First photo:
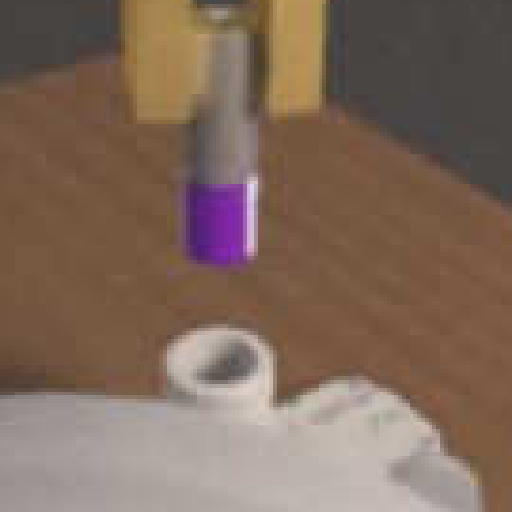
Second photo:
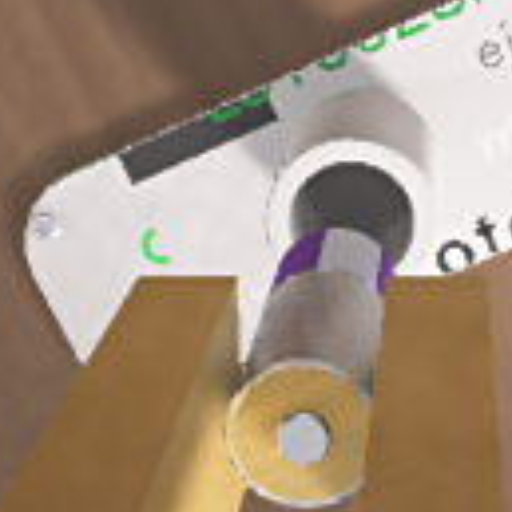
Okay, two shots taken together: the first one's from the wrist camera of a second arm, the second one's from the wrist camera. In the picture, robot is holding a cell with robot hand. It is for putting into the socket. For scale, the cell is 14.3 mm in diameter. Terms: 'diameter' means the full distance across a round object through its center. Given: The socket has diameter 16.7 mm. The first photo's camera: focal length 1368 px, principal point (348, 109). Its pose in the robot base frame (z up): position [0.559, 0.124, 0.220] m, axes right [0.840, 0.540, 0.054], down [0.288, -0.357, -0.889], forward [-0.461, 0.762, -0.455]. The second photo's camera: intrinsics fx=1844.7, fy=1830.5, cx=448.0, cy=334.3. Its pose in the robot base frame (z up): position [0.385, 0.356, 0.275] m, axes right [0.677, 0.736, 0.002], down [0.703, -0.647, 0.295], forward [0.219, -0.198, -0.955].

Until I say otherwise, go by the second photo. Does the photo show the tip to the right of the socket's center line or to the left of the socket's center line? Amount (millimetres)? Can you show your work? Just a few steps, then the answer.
Tip at (336, 286), socket at (351, 223)
Gap along the axis ≈ 28.5 mm
Pushed straight in, it lands at (348, 228)
Its miss has a component of 3.5 px to the left
Scale that way ≈ 7.67 px/mm
Offset = 3.5 / 7.67 = 0.5 mm
Final answer: left, 0.5 mm
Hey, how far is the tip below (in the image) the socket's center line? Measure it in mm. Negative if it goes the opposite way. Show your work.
Tip at (336, 286), socket at (351, 223)
Gap along the axis ≈ 28.5 mm
Pushed straight in, it lands at (348, 228)
Its miss has a component of 4.9 px toward the bottom of the picture
Scale that way ≈ 7.41 px/mm
Offset = 4.9 / 7.41 = 0.7 mm
Final answer: 0.7
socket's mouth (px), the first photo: (219, 359)
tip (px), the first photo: (218, 247)
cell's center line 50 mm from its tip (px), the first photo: (221, 19)
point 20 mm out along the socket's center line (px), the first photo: (220, 280)
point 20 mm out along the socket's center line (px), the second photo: (343, 262)
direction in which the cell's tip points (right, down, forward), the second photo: [0.00, -0.30, 0.96]
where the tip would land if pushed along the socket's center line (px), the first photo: (217, 361)
